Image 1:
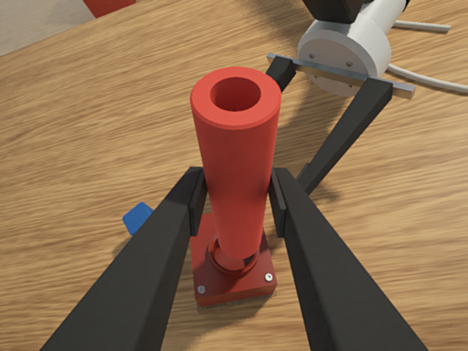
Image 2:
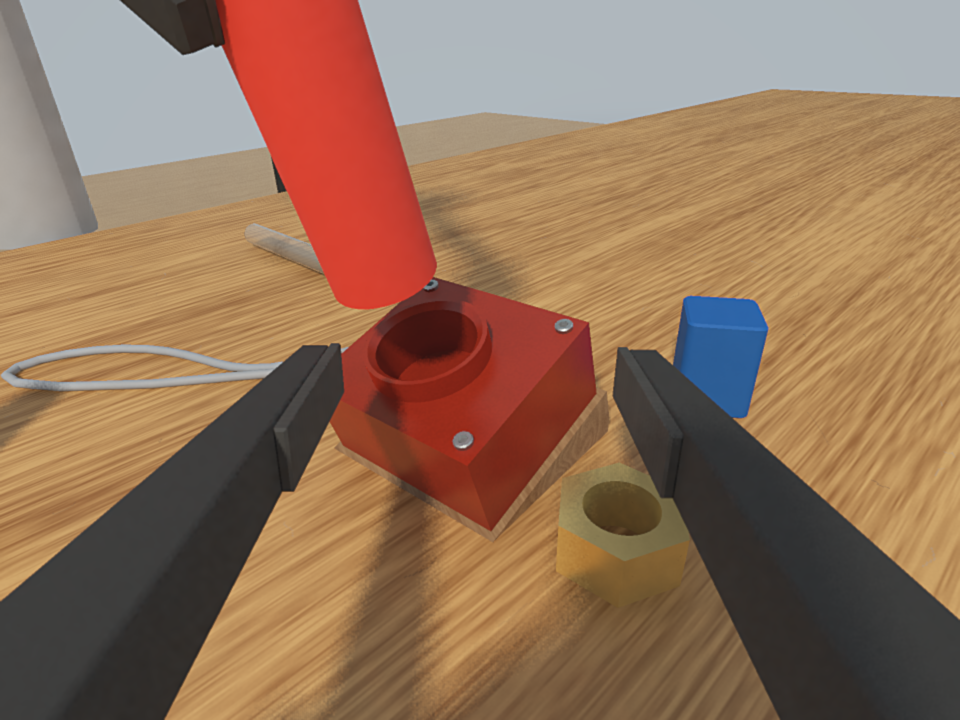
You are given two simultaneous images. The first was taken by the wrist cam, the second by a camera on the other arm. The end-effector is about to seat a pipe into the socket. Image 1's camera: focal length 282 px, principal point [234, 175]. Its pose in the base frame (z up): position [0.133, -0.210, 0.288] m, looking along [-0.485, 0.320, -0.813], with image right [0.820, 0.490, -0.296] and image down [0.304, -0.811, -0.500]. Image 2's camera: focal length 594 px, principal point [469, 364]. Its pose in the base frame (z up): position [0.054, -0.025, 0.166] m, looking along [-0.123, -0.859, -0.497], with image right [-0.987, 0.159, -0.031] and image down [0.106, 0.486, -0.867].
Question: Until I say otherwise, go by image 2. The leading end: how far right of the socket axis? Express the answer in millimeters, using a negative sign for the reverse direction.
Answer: -4.5
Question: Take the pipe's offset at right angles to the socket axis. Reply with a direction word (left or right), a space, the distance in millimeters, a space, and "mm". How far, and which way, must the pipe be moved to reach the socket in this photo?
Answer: right 4.5 mm
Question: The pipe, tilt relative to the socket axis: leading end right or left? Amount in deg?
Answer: 0 deg
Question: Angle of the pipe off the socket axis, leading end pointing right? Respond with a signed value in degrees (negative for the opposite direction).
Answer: 0
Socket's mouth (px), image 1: [233, 248]
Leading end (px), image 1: [239, 237]
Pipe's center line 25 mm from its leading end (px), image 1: [239, 222]
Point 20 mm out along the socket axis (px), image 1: [233, 238]
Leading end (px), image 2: [384, 276]
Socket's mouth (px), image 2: [424, 338]
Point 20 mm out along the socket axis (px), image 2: [405, 285]
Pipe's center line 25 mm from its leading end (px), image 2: [353, 192]
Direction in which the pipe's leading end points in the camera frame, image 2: [0.22, 0.73, 0.65]
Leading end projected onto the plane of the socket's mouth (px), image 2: [410, 343]
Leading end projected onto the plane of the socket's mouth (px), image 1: [239, 250]
